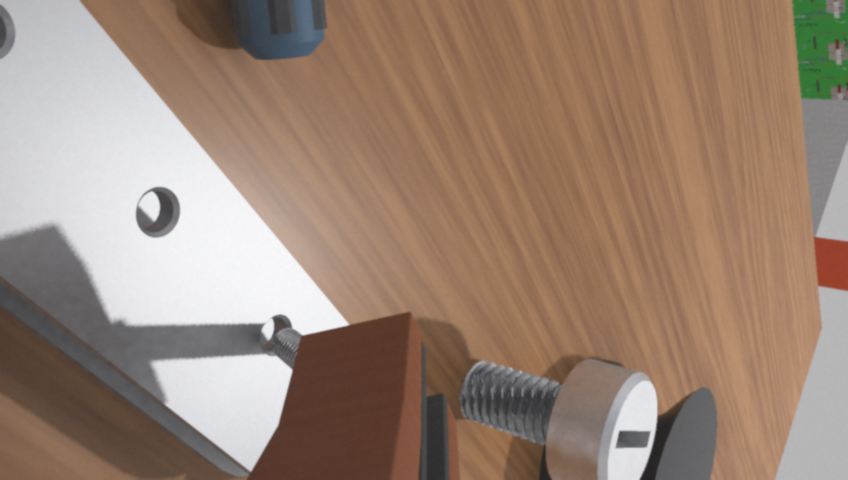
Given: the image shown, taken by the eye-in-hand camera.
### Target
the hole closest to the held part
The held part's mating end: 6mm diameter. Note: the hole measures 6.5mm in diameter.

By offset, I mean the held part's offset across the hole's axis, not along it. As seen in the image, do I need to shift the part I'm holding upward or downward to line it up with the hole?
upward
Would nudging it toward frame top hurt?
No
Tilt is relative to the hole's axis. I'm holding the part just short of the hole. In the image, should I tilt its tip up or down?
Down
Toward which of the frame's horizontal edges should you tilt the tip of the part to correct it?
Toward the bottom edge
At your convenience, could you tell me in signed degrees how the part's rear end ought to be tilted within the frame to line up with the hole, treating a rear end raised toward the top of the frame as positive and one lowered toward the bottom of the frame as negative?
+10.1°
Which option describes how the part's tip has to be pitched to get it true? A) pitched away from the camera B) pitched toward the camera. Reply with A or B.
B
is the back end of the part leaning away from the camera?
no
